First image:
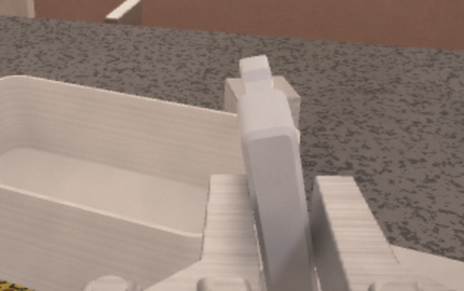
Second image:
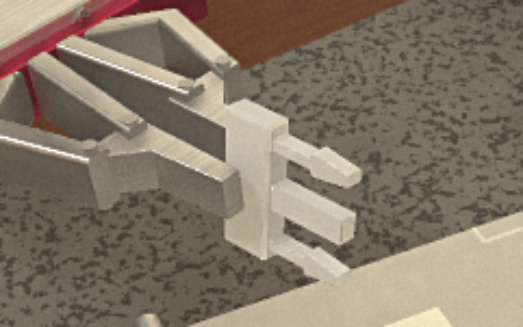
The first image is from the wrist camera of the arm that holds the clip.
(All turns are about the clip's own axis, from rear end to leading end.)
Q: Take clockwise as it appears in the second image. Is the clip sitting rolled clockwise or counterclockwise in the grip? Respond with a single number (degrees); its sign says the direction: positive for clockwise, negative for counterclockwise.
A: 11.6
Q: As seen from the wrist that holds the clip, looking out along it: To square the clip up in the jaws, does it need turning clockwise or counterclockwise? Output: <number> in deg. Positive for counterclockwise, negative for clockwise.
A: -11.6
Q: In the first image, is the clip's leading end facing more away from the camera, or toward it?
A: away
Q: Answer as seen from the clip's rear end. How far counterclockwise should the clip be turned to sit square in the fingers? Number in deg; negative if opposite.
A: -11.6
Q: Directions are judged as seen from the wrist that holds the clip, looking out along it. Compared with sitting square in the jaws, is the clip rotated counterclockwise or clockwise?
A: counterclockwise
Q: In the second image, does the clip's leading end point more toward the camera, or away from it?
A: toward
